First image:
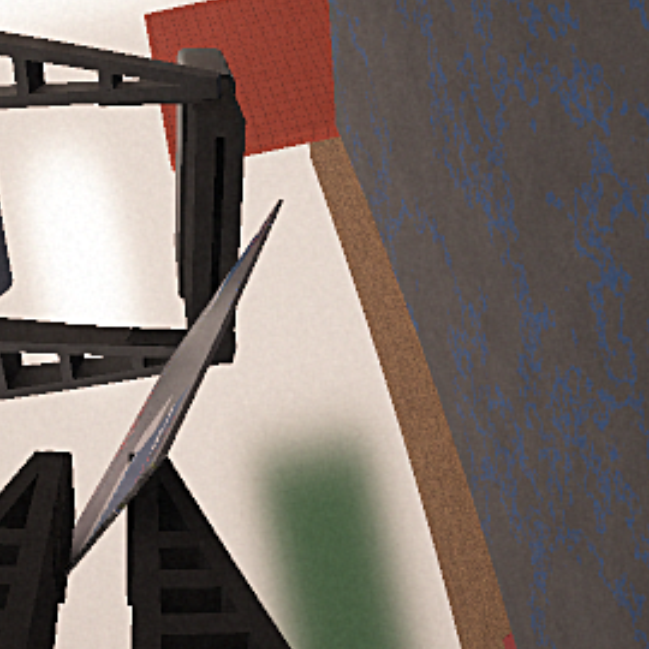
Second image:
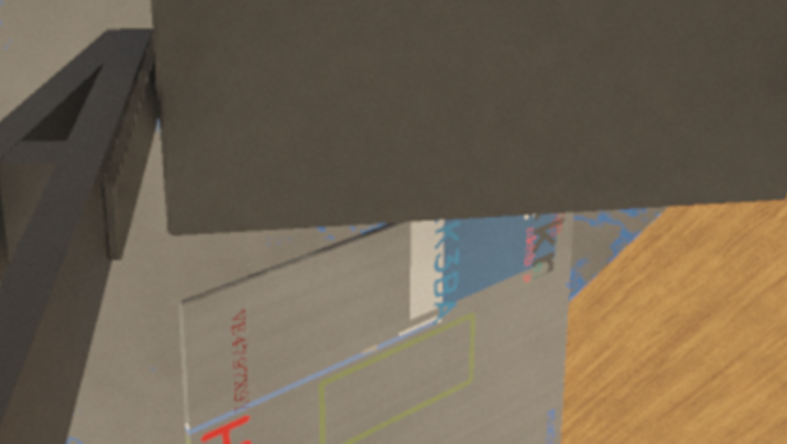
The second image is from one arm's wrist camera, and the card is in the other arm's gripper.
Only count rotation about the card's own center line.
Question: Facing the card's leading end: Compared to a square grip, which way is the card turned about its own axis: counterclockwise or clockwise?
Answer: counterclockwise
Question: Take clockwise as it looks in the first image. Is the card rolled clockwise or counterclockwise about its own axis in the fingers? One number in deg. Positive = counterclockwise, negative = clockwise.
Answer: -28
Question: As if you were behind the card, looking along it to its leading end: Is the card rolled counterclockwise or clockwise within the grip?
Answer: clockwise
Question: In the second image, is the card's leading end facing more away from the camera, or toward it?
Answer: toward
